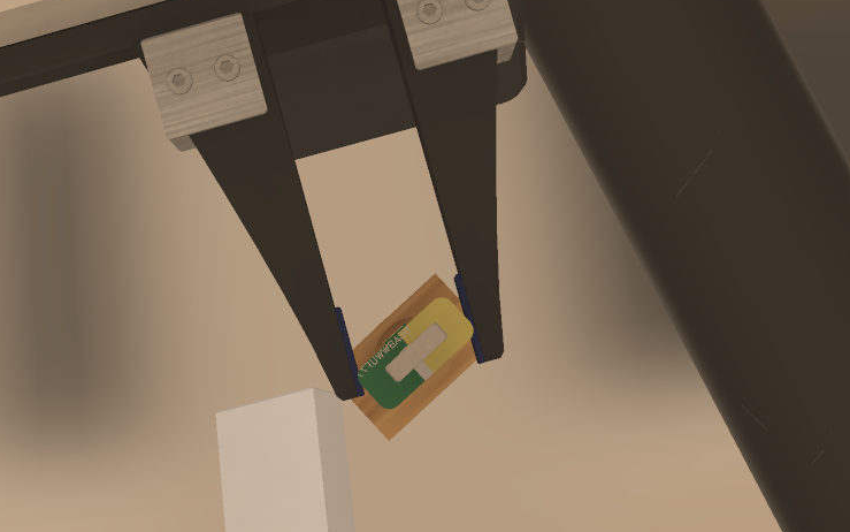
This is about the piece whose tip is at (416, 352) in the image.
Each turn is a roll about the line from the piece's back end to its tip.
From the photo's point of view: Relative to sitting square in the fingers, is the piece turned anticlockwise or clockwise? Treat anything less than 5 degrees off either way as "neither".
anticlockwise
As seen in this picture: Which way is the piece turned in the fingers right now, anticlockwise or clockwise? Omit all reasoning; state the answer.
anticlockwise
